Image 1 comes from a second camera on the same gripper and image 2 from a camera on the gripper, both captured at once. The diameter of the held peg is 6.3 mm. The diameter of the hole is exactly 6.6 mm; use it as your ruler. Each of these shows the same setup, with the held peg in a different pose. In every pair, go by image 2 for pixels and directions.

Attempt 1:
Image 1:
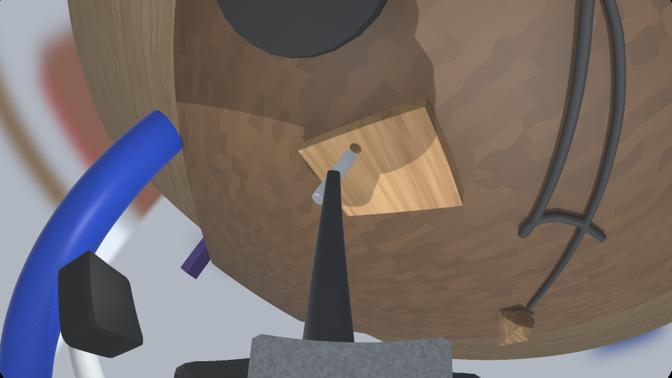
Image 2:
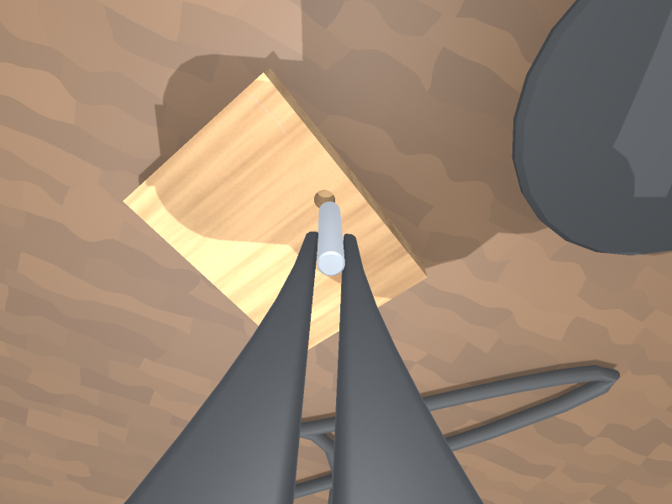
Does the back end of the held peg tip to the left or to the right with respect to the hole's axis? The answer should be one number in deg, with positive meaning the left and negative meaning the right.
-2
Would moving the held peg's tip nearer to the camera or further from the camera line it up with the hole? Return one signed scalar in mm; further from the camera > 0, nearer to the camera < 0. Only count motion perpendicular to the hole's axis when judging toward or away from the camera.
-0.1
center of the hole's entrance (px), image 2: [324, 199]
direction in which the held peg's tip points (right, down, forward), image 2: [-0.02, -0.45, 0.89]

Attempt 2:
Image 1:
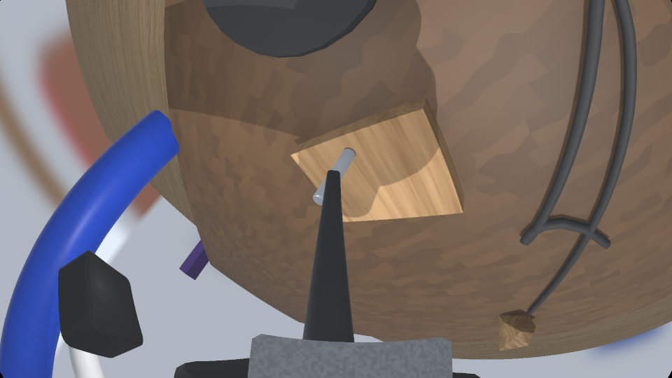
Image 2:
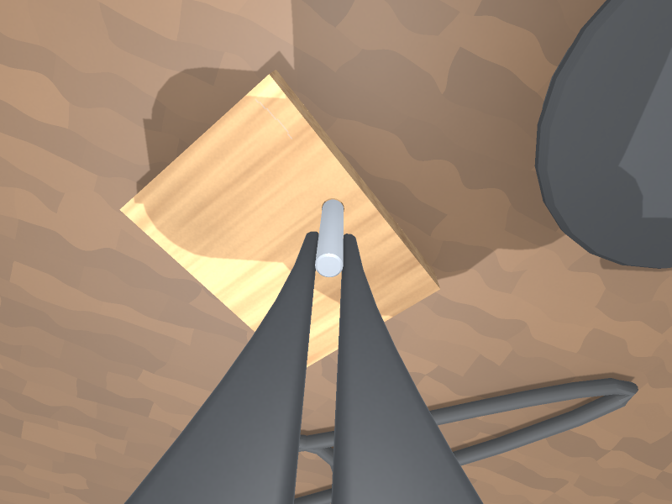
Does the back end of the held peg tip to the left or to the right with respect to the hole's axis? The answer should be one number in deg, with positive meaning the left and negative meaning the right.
0
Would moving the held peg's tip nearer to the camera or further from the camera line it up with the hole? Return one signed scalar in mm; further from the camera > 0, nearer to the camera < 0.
0.0
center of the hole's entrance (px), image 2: [332, 208]
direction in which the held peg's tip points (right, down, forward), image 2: [0.02, -0.48, 0.88]

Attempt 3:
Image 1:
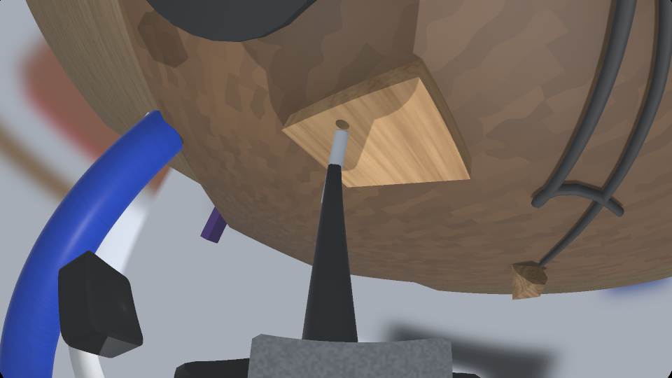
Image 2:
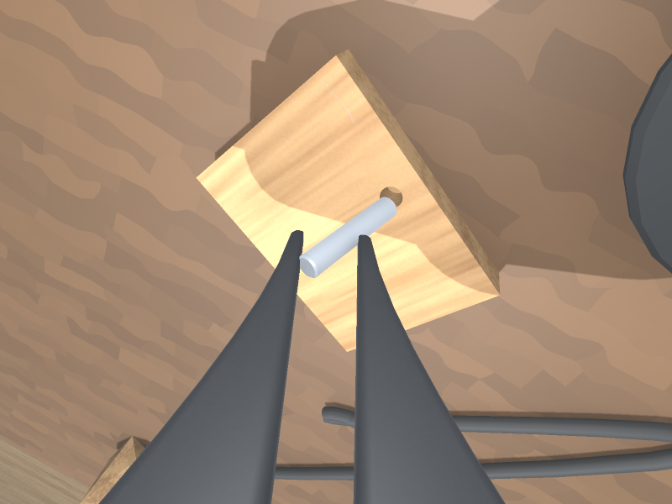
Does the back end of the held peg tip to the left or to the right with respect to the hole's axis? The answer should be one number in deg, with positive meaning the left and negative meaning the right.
21
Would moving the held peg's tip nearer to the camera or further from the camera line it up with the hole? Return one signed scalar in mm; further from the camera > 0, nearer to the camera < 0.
-1.2
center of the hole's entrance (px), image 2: [391, 197]
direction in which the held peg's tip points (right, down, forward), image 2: [0.65, -0.50, 0.57]

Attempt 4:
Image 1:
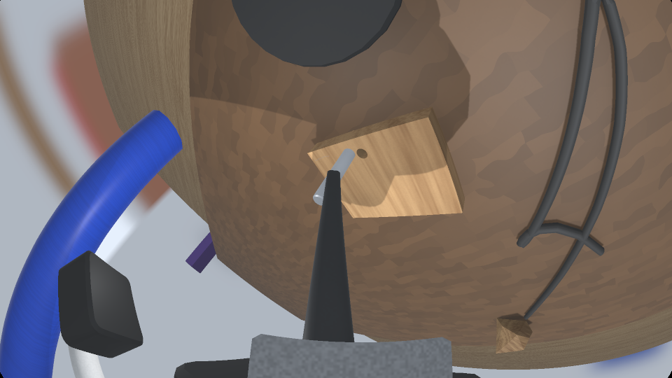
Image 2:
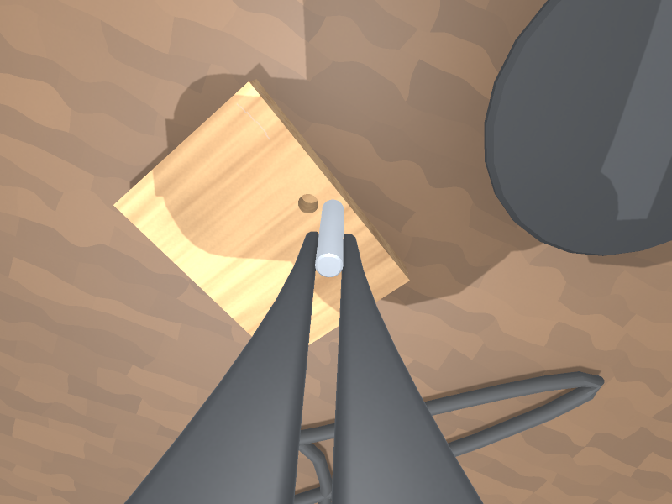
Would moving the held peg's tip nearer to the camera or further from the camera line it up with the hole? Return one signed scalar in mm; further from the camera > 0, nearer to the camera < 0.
3.8
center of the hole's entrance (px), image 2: [308, 203]
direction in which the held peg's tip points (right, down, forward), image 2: [0.02, -0.48, 0.88]

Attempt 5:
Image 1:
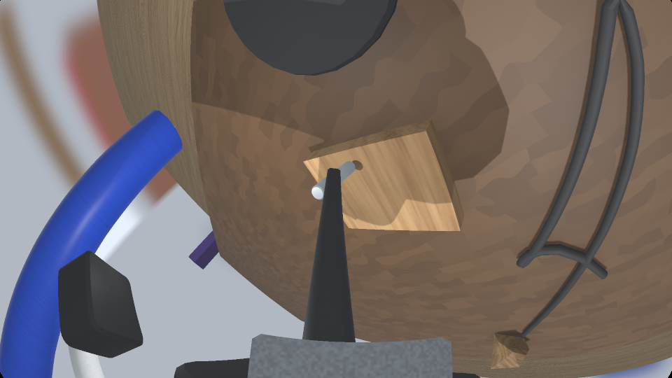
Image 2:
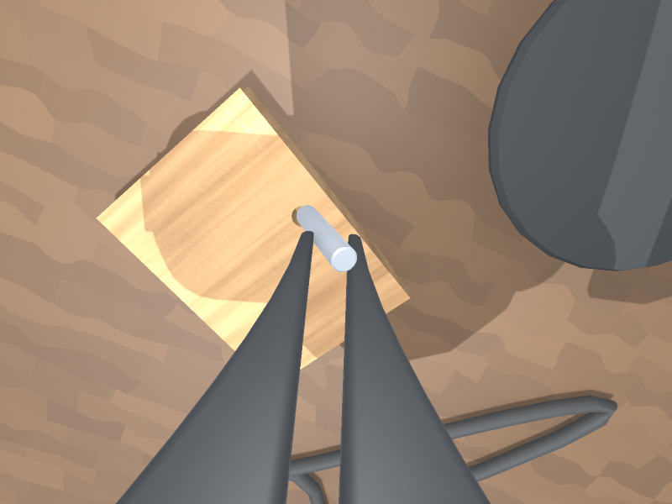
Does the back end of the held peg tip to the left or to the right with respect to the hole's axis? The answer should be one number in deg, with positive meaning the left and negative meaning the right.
-19
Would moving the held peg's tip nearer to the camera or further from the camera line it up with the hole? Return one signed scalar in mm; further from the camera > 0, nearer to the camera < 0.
2.4
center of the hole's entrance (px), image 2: [302, 216]
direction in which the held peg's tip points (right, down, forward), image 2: [-0.32, -0.39, 0.86]
